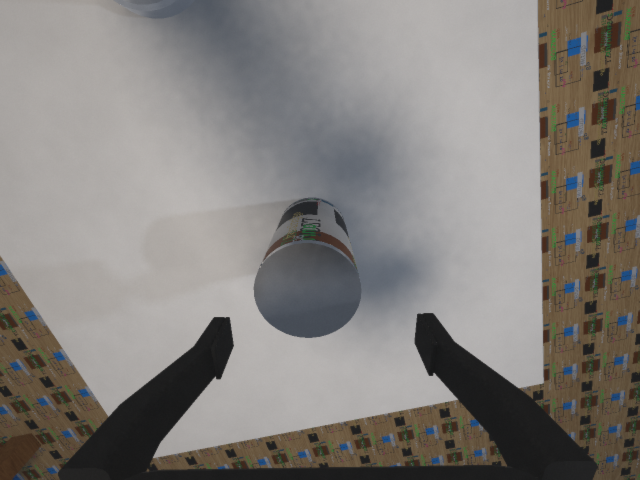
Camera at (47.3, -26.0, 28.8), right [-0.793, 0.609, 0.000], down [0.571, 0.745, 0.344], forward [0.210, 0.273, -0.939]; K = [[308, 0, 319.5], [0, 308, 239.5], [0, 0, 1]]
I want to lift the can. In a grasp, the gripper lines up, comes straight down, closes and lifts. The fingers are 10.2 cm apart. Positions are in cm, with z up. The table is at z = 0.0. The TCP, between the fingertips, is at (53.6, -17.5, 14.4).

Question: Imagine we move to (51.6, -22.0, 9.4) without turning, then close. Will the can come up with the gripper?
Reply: No

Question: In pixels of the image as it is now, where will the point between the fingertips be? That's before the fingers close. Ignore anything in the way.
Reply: (304, 220)
